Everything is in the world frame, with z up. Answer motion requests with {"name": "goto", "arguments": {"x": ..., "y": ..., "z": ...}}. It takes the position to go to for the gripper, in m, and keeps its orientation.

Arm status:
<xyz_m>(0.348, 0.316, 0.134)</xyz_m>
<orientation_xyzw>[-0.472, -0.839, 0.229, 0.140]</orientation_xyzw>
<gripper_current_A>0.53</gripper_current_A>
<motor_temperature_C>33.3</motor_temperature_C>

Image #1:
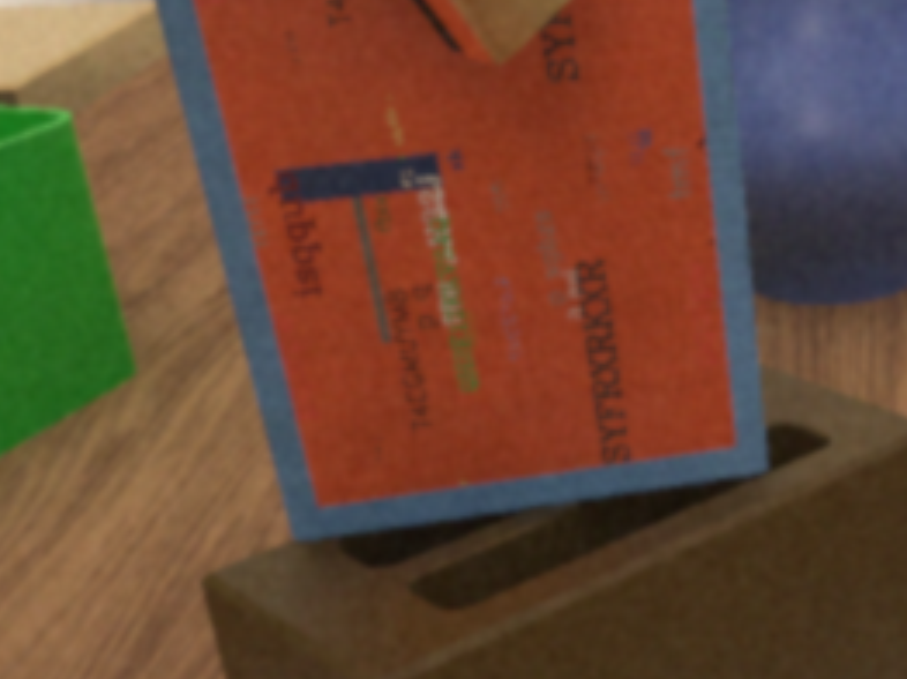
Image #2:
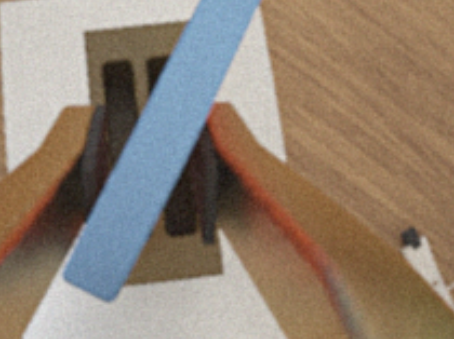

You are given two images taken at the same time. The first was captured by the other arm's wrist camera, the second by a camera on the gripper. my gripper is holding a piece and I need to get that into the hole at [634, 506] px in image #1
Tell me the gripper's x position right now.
0.348 m
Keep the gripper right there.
{"name": "goto", "arguments": {"x": 0.348, "y": 0.316, "z": 0.134}}
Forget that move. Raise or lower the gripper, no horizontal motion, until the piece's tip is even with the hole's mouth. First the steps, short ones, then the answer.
Now at (0.348, 0.316, 0.134)
Move by (0.000, 0.000, -0.002)
x: 0.348 + 0.000 = 0.348
y: 0.316 + 0.000 = 0.316
z: 0.134 - 0.002 = 0.132
So: {"name": "goto", "arguments": {"x": 0.348, "y": 0.316, "z": 0.132}}
